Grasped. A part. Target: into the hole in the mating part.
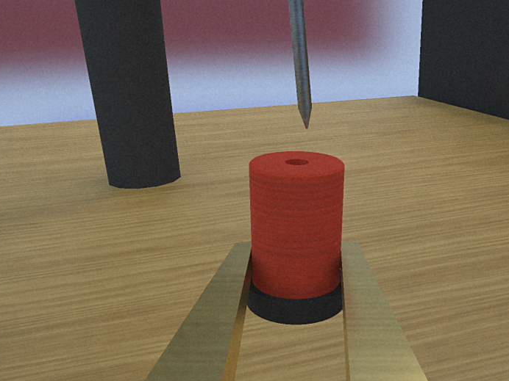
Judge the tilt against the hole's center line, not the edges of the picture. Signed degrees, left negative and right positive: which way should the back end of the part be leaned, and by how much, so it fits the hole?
+6°
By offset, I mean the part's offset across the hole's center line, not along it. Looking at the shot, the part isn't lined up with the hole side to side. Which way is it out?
Right
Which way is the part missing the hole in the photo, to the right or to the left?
It's missing it to the right.
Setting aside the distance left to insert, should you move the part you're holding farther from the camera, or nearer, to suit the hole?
Farther
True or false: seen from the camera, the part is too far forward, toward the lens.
True
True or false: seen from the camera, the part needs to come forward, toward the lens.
False
